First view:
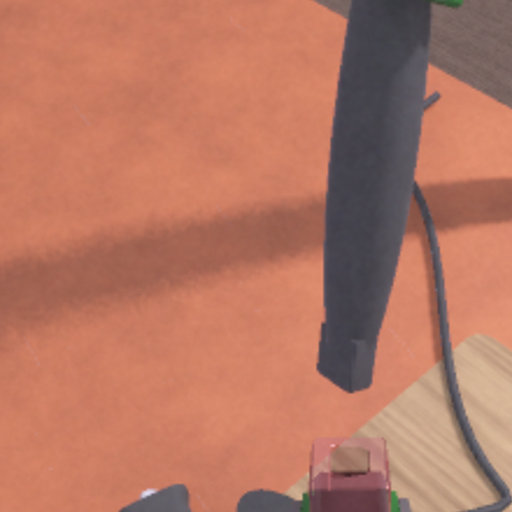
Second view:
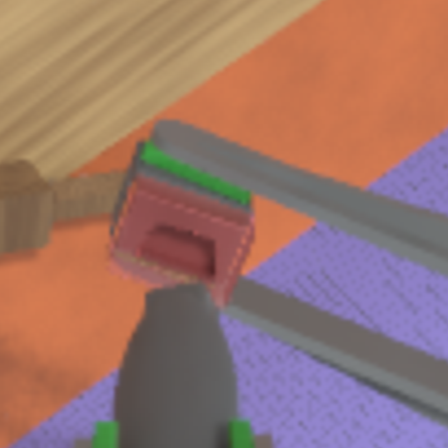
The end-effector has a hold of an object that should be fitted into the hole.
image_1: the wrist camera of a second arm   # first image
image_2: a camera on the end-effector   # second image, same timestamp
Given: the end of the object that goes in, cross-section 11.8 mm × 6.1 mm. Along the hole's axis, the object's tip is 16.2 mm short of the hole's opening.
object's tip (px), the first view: [345, 380]
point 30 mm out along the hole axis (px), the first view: [346, 304]
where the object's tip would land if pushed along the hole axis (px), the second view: [179, 255]
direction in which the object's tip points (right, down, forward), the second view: [0.00, -0.44, 0.90]
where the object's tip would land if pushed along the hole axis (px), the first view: [347, 460]
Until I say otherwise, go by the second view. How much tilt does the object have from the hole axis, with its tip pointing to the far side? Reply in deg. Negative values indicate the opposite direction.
8
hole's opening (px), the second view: [180, 253]
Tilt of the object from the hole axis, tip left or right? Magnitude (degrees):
0°
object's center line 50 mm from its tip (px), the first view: [384, 59]
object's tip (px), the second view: [178, 303]
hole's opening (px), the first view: [349, 460]
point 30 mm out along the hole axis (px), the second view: [177, 346]
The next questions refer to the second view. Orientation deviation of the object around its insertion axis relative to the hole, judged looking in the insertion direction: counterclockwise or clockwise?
counterclockwise
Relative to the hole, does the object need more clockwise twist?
Yes.
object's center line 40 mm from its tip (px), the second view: [175, 412]
